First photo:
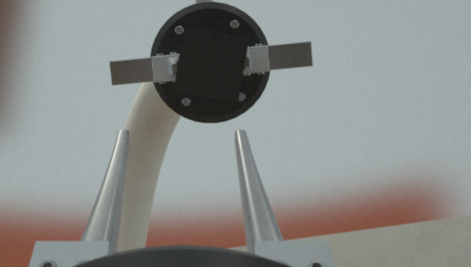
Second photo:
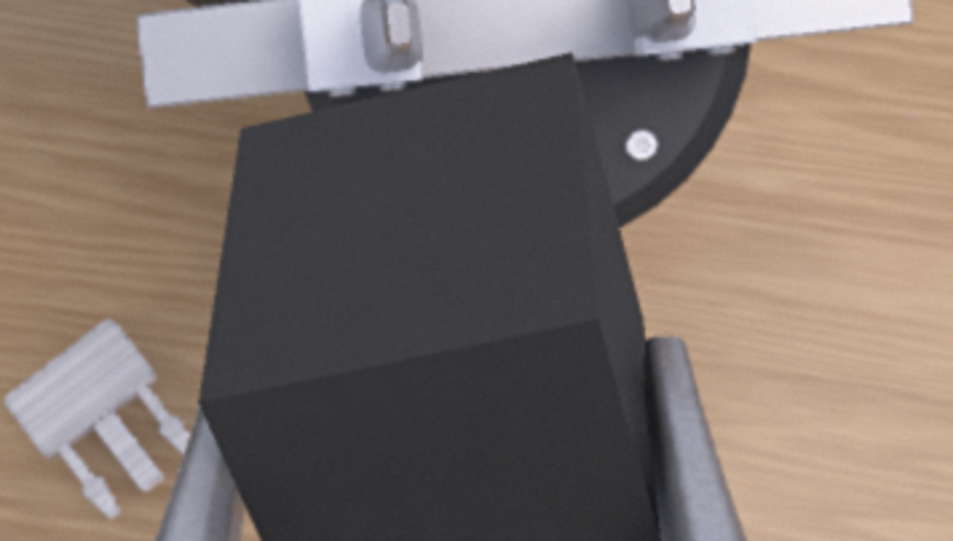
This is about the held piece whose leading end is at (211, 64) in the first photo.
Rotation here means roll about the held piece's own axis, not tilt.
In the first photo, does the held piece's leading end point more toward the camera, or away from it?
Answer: toward
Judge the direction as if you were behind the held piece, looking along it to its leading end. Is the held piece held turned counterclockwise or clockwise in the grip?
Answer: counterclockwise
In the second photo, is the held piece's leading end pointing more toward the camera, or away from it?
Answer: away
